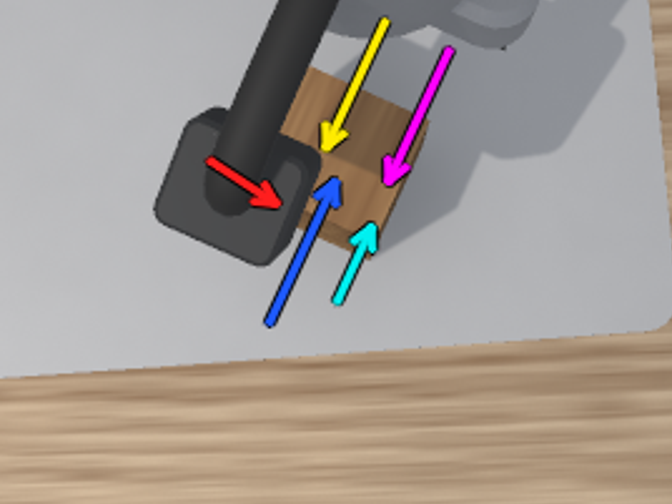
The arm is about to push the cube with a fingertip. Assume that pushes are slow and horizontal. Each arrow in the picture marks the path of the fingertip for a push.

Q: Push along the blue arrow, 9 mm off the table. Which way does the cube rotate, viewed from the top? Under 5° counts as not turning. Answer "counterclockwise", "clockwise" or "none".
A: none

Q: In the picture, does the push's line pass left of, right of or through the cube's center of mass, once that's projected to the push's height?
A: Through it
